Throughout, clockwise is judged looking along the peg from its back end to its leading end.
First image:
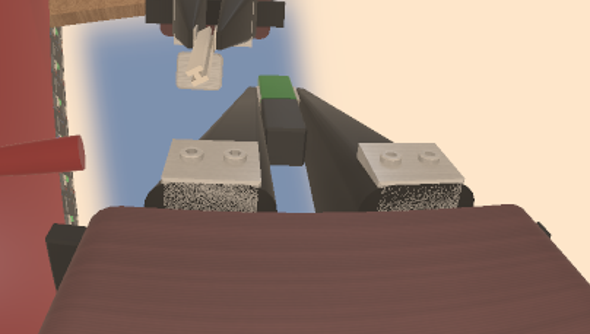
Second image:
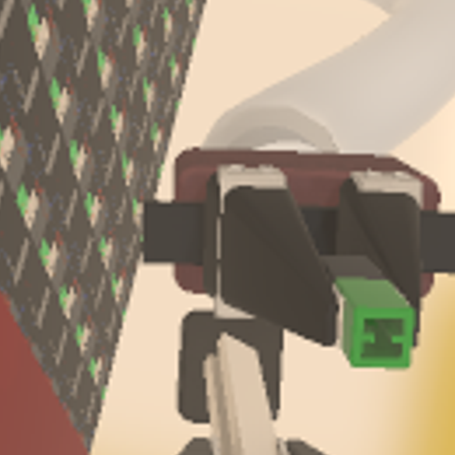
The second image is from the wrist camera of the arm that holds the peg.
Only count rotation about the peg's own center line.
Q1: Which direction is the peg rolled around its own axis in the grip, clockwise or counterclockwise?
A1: clockwise
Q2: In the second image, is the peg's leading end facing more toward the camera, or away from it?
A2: away
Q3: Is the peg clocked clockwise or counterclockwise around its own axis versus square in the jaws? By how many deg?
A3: clockwise, 28.2°
